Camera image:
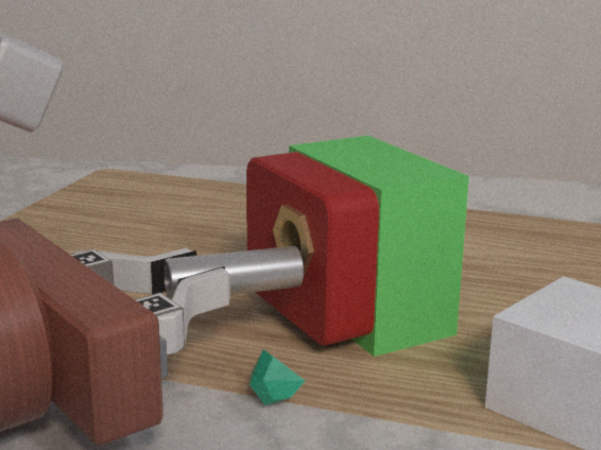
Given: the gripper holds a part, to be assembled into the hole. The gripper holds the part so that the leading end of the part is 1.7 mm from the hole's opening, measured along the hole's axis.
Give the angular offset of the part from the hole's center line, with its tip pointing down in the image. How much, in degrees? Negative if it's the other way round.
+5

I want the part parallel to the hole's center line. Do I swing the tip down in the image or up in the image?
up

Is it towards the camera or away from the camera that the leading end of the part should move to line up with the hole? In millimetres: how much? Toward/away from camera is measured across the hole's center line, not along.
away, 4 mm

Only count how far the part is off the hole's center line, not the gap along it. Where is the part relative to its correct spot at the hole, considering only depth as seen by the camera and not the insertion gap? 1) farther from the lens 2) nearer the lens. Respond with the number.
2

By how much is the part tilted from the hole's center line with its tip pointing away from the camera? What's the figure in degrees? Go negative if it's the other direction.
-9

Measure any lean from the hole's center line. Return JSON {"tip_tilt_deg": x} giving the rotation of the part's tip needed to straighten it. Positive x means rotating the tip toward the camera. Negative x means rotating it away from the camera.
{"tip_tilt_deg": -9}

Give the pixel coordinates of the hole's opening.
(290, 240)

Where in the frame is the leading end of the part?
(296, 266)

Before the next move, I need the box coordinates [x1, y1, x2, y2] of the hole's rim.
[280, 220, 300, 261]

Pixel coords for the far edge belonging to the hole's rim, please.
(281, 242)

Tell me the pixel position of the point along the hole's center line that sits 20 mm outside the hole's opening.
(249, 248)

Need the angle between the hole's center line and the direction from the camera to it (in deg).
63°

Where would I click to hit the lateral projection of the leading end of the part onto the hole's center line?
(286, 241)

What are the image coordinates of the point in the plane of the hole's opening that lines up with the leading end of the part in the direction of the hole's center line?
(299, 265)
